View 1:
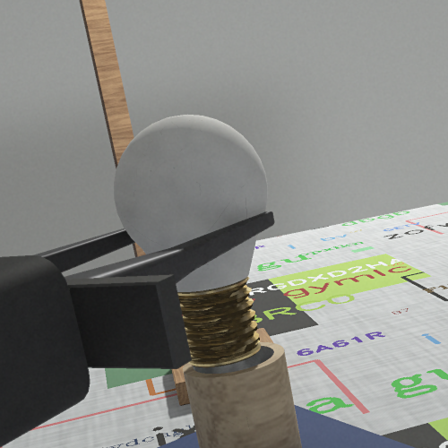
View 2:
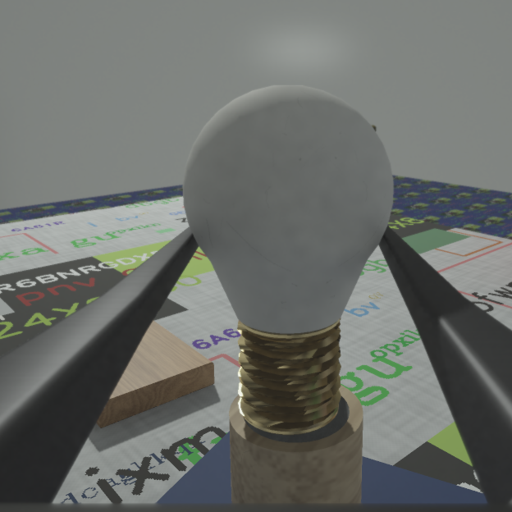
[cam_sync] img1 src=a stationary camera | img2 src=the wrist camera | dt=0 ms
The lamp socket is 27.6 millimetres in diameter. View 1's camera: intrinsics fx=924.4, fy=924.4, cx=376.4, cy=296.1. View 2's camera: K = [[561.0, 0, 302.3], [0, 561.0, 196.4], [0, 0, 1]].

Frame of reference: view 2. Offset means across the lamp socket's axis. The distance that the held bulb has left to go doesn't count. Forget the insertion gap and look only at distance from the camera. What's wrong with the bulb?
Too close to the camera.
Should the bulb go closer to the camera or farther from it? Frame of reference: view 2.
Farther
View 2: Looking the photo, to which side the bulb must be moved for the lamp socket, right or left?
Right
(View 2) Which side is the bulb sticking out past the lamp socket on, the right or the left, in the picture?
left
